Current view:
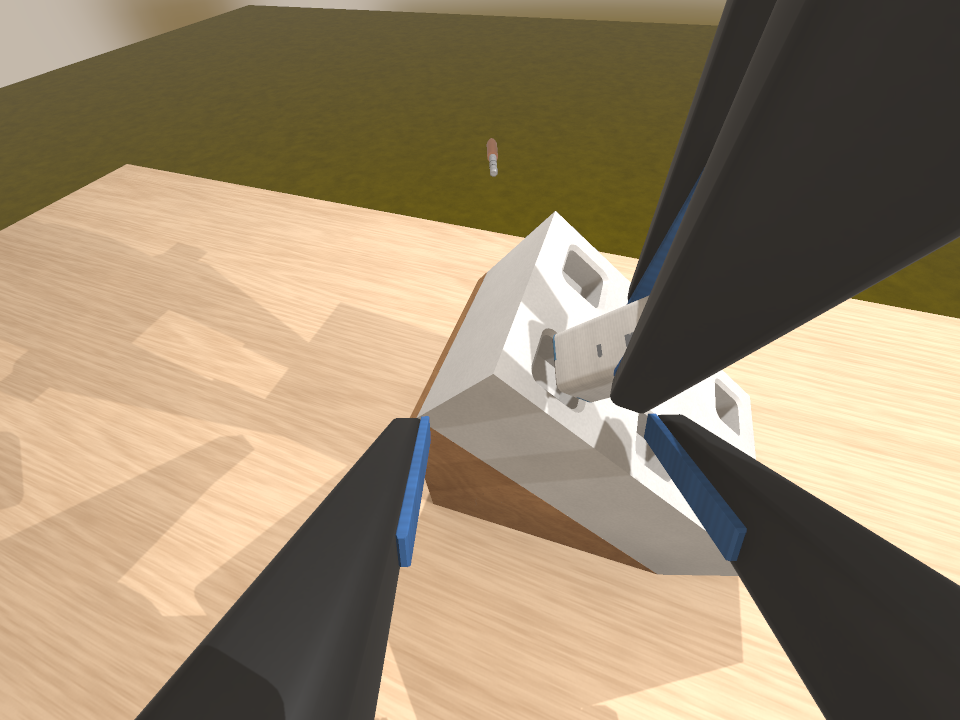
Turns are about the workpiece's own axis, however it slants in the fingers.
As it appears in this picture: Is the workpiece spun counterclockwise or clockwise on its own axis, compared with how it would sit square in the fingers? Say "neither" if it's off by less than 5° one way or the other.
Counterclockwise
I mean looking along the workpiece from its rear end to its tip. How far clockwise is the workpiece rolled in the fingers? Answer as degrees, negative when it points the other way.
-23
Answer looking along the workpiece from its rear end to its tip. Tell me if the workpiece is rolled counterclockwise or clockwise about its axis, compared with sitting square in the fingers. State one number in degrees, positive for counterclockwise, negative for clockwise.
23
